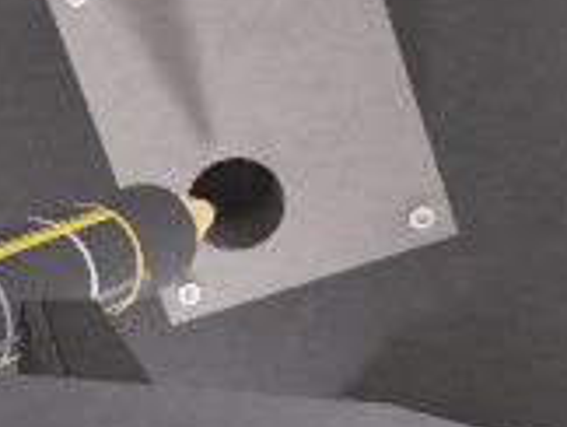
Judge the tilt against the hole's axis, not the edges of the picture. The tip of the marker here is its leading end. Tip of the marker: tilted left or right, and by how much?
Right by 23.9°
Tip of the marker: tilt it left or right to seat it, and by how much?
Left by 23.9°
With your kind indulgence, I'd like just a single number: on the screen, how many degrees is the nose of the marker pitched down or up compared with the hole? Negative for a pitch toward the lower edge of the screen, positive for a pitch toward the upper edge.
-1.5°
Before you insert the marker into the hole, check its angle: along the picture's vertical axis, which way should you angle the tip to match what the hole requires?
Up
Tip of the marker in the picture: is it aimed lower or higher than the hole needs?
lower
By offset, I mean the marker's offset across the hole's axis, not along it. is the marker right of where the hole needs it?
no
